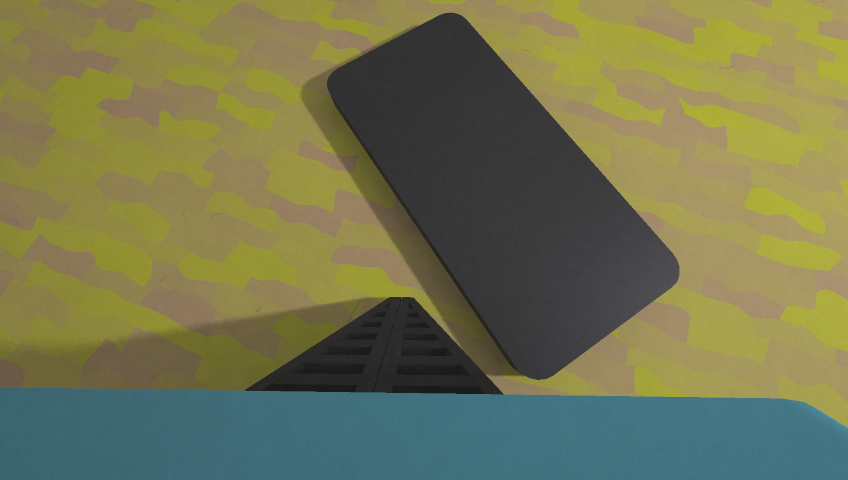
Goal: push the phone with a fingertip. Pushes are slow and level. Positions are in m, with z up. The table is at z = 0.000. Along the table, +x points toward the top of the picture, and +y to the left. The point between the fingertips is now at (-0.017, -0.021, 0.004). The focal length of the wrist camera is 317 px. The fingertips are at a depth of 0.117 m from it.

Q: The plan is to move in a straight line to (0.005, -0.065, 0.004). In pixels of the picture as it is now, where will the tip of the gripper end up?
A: (516, 249)

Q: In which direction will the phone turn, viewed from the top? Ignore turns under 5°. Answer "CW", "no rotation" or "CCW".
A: CCW
